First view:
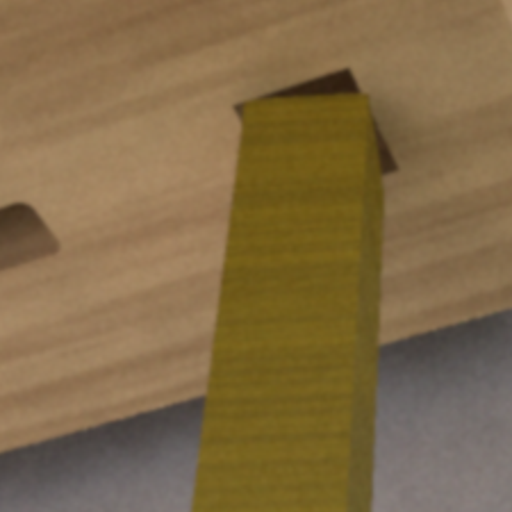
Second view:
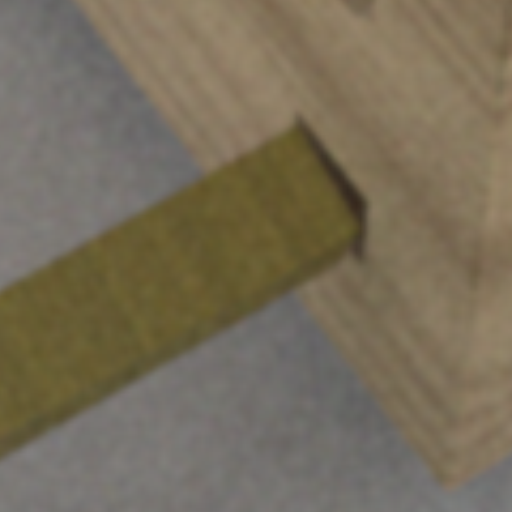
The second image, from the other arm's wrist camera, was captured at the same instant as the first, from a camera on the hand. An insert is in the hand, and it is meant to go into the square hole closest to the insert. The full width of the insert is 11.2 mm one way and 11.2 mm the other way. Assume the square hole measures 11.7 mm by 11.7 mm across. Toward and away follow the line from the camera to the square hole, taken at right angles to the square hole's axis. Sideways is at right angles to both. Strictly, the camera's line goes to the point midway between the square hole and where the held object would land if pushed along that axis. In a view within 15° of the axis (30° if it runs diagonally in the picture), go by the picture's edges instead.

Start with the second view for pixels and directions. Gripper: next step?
Roll the insert 16° counterclockwise, as seen from its rear end. Then push it straight in.
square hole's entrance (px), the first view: (317, 138)
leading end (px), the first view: (317, 149)
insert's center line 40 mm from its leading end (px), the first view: (290, 471)
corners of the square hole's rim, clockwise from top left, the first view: (231, 105), (349, 66), (399, 170), (288, 204)
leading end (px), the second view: (317, 195)
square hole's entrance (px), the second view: (329, 188)
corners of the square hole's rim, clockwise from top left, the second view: (295, 107), (368, 201), (363, 267), (291, 175)
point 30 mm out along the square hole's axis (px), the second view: (51, 350)
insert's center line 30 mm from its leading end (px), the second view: (35, 355)
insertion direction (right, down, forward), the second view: [0.83, -0.40, 0.38]
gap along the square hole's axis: 1.3 mm
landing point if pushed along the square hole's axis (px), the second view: (328, 188)
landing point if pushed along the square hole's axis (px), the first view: (317, 140)
